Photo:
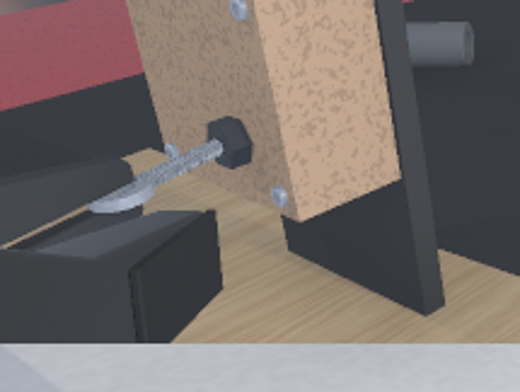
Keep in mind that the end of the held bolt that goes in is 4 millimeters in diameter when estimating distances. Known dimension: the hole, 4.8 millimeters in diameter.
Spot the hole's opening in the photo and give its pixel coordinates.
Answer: [218, 146]

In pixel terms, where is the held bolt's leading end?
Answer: [217, 147]

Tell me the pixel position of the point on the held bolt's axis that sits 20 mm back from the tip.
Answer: [145, 181]

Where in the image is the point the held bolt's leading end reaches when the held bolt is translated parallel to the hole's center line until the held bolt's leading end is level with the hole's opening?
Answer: [228, 143]

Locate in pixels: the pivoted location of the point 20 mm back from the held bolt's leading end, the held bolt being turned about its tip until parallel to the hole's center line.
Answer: [132, 176]

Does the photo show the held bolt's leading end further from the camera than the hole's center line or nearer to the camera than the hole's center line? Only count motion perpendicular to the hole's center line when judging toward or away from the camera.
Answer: Nearer

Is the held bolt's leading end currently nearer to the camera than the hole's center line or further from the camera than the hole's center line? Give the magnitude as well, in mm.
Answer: Nearer, 5.9 mm

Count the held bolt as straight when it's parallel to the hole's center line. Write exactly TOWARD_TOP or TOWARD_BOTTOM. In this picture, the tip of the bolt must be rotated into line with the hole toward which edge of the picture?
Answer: TOWARD_BOTTOM

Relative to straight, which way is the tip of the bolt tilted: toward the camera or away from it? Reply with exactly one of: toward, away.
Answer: away

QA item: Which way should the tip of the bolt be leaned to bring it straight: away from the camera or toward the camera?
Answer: The tip should be leaned 13° toward the camera.
